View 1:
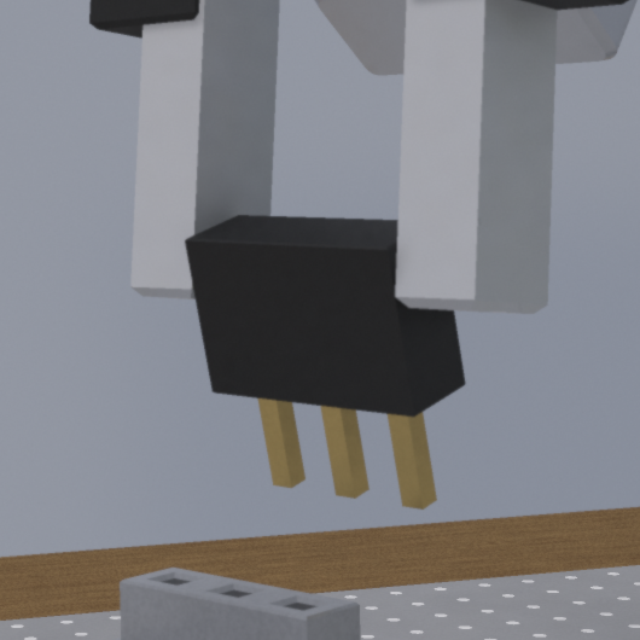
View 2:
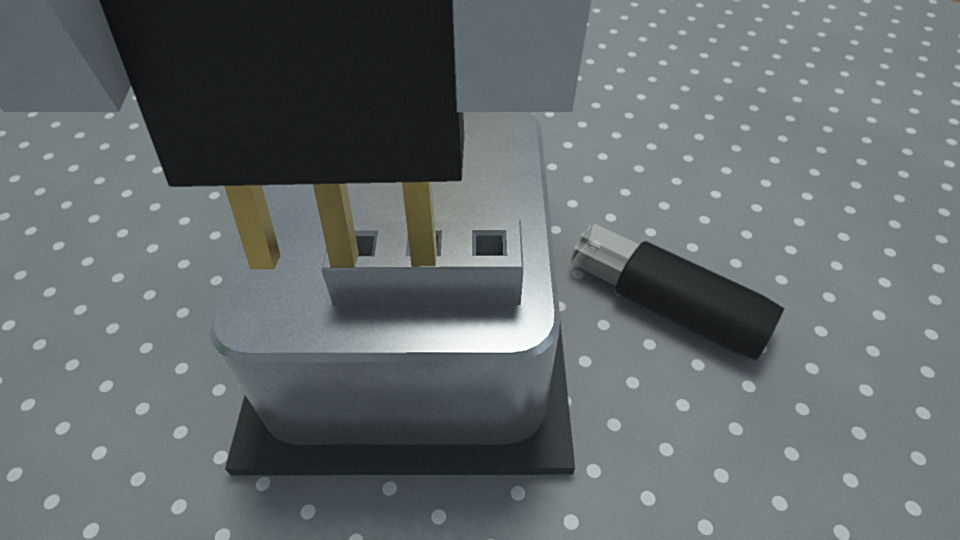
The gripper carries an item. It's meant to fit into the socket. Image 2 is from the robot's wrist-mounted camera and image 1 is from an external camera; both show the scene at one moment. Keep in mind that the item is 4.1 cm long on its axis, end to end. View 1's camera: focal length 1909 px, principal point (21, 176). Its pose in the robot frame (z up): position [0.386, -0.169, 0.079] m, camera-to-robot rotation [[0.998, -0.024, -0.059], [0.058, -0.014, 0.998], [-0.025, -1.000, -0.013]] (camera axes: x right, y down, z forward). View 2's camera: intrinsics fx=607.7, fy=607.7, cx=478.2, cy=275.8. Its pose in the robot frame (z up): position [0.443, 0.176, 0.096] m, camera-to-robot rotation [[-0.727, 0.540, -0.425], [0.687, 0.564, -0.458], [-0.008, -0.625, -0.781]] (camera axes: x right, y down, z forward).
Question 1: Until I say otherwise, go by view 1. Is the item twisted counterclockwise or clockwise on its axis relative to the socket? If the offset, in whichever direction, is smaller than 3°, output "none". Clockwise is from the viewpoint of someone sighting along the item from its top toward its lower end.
none
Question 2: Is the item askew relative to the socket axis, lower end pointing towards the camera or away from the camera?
away
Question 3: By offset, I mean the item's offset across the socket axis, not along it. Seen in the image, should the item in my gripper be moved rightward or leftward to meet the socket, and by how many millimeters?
Leftward, 17.6 mm
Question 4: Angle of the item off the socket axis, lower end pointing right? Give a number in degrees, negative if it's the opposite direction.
8
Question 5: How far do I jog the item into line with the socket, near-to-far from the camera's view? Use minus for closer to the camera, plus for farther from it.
-5.9 mm
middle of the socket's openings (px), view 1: (235, 590)
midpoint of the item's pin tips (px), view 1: (352, 492)
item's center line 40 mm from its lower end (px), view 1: (309, 237)
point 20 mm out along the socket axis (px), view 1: (232, 455)
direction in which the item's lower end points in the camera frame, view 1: [0.19, 0.96, 0.19]
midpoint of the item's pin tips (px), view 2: (344, 260)
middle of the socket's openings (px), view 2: (424, 243)
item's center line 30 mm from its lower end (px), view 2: (305, 59)
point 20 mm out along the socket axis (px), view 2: (414, 158)
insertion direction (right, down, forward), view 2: [0.01, 0.62, 0.78]
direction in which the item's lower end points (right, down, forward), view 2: [0.02, 0.80, 0.60]
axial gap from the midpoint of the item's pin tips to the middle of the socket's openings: 13.5 mm
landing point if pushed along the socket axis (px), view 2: (359, 312)
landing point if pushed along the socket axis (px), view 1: (354, 582)
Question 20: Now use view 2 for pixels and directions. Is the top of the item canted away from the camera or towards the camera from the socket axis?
away
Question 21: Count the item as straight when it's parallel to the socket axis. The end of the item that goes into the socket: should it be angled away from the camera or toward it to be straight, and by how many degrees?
Away from the camera, 14°
